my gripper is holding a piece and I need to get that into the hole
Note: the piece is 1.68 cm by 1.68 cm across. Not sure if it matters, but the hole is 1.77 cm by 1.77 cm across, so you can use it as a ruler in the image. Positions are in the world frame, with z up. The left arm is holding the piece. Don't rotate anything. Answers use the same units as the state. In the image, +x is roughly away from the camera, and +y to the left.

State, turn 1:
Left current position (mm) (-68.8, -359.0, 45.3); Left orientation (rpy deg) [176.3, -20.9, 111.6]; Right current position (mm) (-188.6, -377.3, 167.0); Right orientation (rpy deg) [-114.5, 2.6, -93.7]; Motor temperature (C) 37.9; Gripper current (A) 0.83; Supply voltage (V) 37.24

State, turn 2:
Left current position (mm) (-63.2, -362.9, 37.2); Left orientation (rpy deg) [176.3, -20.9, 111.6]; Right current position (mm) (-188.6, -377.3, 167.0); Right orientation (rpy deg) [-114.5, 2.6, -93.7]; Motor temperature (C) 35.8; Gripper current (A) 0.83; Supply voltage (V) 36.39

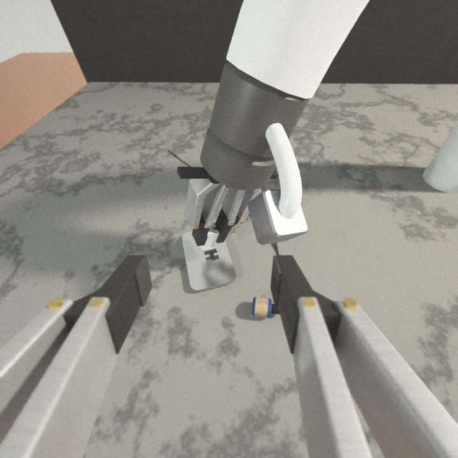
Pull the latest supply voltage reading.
36.39 V

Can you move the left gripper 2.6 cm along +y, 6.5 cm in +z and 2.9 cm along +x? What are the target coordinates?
(-34.2, -336.9, 102.2)

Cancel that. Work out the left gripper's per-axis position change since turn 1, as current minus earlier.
(5.6, -3.9, -8.1)
